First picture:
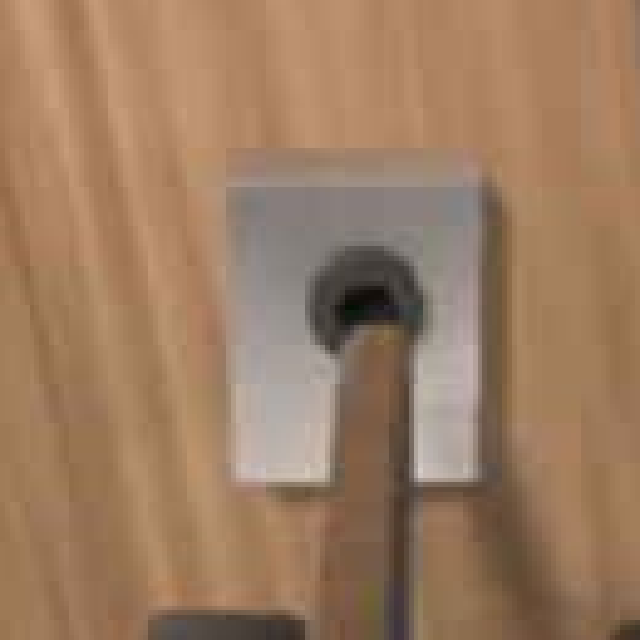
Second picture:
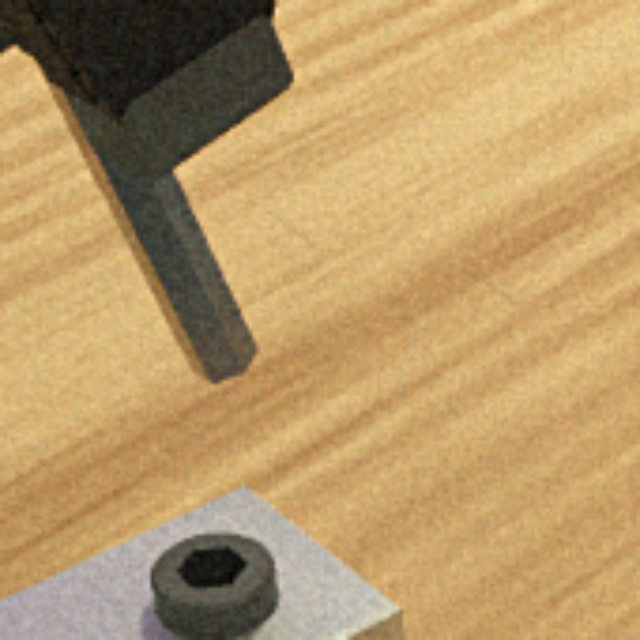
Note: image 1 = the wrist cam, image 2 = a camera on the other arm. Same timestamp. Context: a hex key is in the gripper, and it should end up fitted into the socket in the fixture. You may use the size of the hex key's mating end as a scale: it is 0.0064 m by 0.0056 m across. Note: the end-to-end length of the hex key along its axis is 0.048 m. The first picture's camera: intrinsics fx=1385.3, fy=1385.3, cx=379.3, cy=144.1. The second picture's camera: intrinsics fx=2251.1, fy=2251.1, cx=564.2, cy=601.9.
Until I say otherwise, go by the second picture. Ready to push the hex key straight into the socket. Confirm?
Not yet. Swing the hex key's back end 14.7° to the right and 3.7° away from the viewer, pivoting on its tip. Move the hex key 4.2 mm to the left and 2.0 mm toward the viewer. Then slide it straight in.
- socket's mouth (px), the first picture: (367, 313)
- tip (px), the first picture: (376, 349)
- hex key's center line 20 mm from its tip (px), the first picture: (368, 514)
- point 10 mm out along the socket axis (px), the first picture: (370, 351)
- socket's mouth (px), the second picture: (212, 567)
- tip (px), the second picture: (227, 364)
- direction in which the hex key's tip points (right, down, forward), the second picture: [0.26, 0.67, 0.69]
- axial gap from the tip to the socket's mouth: 21.2 mm
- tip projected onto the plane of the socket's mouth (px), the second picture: (253, 549)
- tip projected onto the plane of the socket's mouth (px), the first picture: (369, 270)
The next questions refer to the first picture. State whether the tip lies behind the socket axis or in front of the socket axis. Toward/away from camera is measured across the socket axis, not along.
in front
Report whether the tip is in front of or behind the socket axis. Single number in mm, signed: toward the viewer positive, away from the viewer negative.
+4.6
